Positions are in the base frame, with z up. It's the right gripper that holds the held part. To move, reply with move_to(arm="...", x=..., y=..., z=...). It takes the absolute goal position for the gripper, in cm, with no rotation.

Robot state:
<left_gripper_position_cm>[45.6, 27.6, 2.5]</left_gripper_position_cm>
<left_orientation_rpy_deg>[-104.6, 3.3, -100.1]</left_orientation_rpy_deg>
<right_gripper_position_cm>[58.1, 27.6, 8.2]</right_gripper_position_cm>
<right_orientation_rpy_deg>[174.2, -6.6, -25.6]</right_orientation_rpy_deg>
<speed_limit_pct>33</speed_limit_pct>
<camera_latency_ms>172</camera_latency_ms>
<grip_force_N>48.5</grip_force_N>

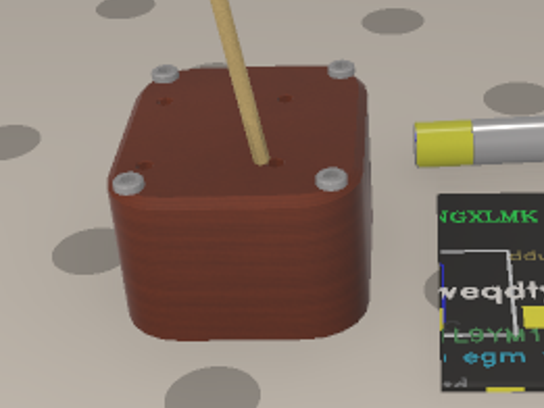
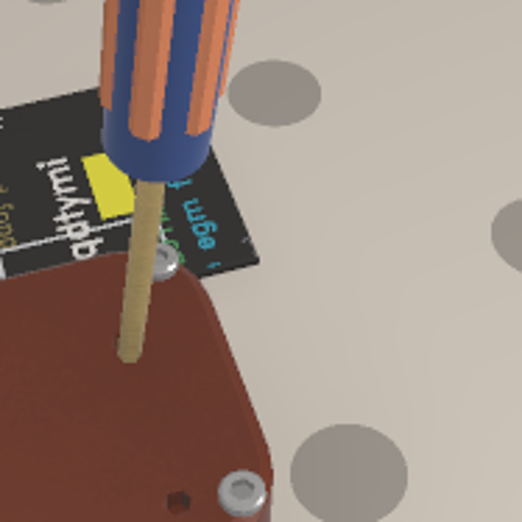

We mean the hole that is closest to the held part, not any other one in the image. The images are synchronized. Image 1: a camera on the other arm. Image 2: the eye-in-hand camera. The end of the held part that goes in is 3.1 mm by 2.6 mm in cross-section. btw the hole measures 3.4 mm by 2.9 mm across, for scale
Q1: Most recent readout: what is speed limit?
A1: 33%
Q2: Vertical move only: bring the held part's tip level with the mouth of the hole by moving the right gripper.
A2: move_to(arm="right", x=58.1, y=27.6, z=8.2)
